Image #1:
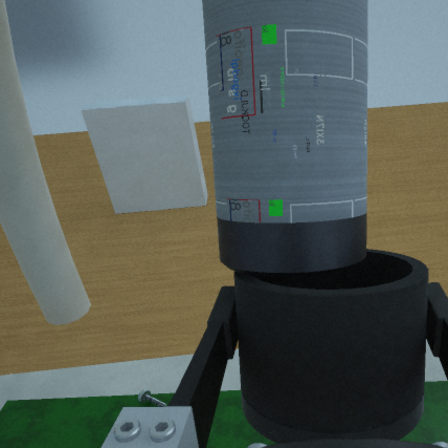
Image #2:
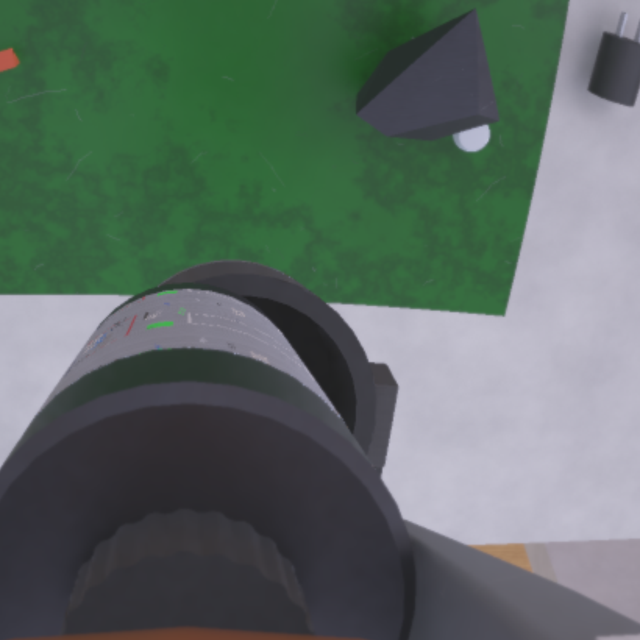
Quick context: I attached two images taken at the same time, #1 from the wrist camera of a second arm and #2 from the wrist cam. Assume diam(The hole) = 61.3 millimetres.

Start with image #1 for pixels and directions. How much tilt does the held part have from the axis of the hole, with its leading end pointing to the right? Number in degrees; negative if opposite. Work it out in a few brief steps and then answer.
Leading end at [293, 259]
50 mm back along its center line: [289, 127]
If it were straight, that would be at [289, 127]
The difference has a component of 0.0 px to the left
At about 2.71 px/mm, that's 0.0 / 2.71 = 0.0 mm
Its rear end leans asin(0.0 / 50) = 0° that way
Answer: 0
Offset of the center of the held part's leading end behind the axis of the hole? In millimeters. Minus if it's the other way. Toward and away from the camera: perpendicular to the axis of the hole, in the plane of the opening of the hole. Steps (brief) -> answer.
Image #1: leading end at [293, 259], hole at [329, 265]
Image #2: leading end at [187, 392], hole at [240, 412]
Let g be the gap along the axis, d the offset away from image #1's camera, and s the offset to the right in image #1
s ≈ -14.1 mm
In image #1 it looks 2.7 mm out along the axis: 0.97 g + 0.24 d + 0.01 s = 2.7
In image #2 it looks -8.4 mm out along the axis: 0.25 g - 0.93 d + 0.28 s = -8.4
Solving: g = 1.6 mm, d = 5.2 mm
Answer: +5.2
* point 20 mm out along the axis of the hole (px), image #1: [329, 213]
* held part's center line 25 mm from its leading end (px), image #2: [187, 416]
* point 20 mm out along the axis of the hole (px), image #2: [245, 433]
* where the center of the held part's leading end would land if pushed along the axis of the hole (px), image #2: [187, 390]
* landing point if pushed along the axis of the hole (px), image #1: [293, 263]
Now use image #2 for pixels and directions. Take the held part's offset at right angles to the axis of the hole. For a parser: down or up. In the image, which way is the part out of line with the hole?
up
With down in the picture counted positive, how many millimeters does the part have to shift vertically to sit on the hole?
5.8 mm
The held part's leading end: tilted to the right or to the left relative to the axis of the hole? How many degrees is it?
0 deg
